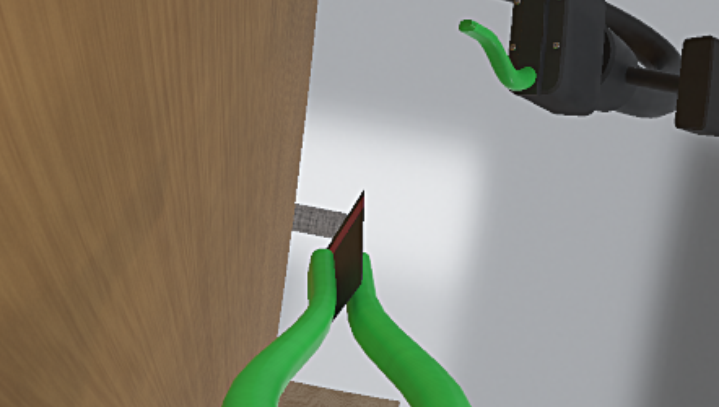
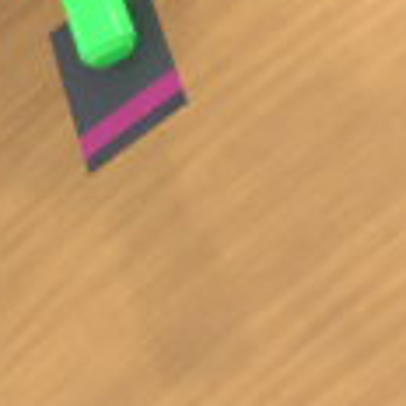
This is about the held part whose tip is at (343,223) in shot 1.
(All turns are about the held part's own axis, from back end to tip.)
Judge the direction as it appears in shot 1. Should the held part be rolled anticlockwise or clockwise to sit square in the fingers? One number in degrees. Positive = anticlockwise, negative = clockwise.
+17

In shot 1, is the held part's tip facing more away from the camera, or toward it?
Away

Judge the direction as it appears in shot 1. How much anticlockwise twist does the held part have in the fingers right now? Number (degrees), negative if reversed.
-17

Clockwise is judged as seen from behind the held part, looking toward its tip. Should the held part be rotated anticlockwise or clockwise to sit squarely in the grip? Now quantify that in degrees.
Anticlockwise, 17°

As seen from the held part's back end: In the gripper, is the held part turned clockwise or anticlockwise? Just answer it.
Clockwise
